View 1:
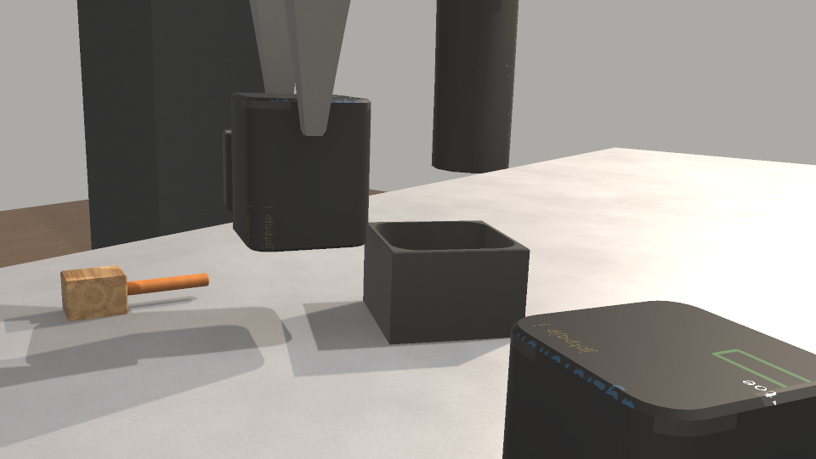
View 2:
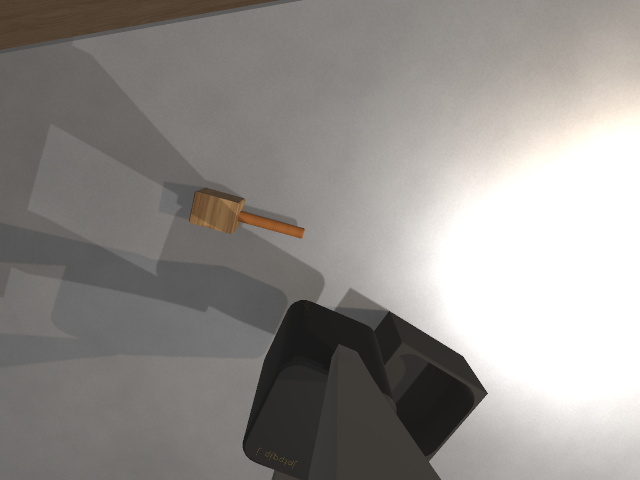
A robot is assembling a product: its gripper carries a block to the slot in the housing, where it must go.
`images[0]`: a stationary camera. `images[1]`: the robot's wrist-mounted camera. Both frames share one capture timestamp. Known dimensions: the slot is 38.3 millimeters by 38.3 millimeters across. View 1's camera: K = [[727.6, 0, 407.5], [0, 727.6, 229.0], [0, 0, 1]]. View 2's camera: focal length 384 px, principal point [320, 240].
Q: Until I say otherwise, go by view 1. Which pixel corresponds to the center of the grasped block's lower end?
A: [298, 236]
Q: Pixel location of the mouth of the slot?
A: [442, 234]
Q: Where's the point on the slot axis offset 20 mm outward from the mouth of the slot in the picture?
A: [445, 170]
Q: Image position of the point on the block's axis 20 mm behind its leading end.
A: [299, 169]
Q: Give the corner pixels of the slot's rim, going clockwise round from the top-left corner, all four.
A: [369, 222], [479, 221], [523, 247], [396, 250]
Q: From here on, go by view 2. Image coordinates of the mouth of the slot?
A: [413, 407]
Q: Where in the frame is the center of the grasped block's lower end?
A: [319, 351]
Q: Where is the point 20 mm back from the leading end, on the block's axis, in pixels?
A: [318, 383]
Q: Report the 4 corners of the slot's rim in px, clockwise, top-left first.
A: [402, 346], [483, 395], [423, 463], [345, 420]
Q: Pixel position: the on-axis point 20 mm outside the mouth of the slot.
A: [427, 447]
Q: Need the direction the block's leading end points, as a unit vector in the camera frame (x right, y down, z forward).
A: [0.00, -0.25, 0.97]
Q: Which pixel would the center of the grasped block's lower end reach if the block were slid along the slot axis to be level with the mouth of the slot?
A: [319, 351]
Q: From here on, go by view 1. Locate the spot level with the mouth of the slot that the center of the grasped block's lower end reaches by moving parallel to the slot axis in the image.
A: [298, 237]
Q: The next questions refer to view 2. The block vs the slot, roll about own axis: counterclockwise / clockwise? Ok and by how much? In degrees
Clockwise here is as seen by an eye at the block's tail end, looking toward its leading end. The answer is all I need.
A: counterclockwise, 8°
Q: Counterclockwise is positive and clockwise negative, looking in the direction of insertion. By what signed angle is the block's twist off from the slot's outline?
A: +8°
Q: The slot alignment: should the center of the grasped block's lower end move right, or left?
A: right
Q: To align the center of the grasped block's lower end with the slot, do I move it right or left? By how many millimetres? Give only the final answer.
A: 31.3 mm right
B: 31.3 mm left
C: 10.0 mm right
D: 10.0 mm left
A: A
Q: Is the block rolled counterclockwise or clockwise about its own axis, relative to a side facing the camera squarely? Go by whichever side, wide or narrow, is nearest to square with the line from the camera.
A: clockwise
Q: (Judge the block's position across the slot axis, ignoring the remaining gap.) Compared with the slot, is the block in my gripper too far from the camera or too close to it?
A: It's too close to the camera.
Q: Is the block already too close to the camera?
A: Yes
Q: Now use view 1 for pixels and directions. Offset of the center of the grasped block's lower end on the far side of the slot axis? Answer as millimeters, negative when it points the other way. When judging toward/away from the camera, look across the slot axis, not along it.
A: -8.4
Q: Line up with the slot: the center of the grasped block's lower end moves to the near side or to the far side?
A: far side
